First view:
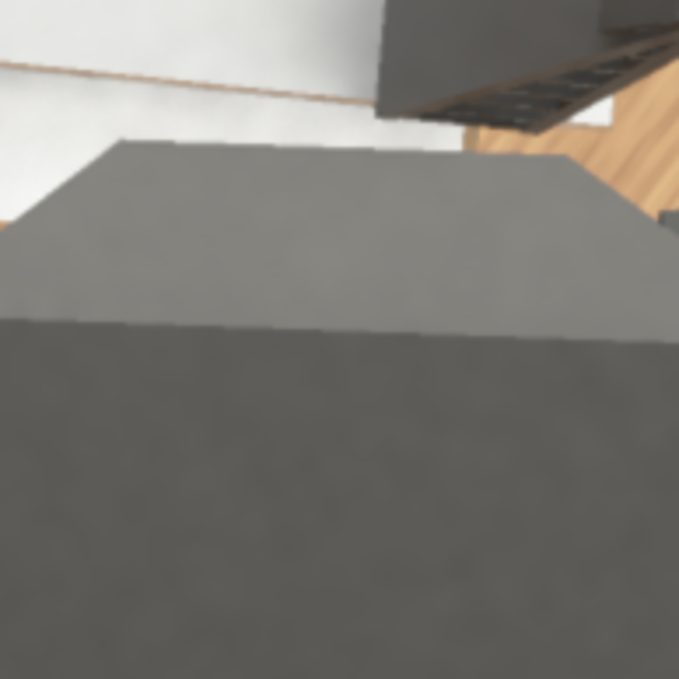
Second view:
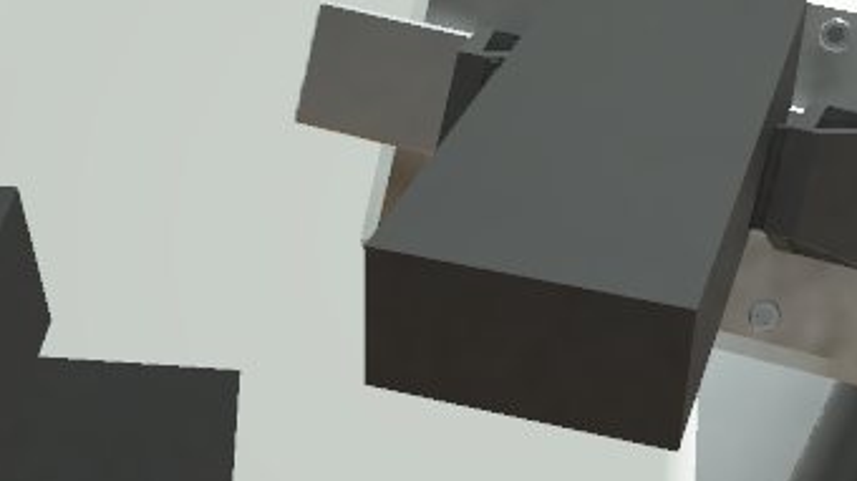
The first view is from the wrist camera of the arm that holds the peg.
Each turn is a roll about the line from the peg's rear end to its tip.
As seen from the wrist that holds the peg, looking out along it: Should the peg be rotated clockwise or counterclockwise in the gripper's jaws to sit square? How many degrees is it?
4° counterclockwise

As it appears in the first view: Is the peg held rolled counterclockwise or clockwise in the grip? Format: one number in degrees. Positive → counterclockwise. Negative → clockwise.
-4

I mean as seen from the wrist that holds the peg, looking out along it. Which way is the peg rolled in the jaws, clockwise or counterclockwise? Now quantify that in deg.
4° clockwise

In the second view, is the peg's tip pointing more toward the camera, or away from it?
Toward

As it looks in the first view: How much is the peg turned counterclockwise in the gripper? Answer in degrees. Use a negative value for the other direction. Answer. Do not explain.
-4
